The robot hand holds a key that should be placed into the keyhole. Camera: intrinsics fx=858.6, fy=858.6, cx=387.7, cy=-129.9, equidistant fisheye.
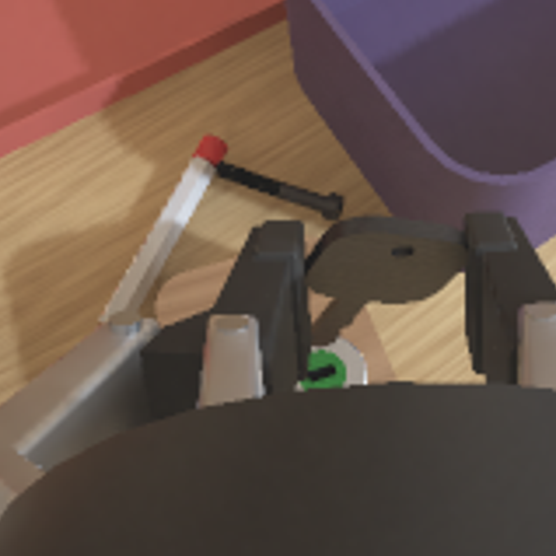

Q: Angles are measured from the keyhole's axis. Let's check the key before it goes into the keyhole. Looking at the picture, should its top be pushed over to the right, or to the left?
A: Left

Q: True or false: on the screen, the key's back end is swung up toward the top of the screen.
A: True
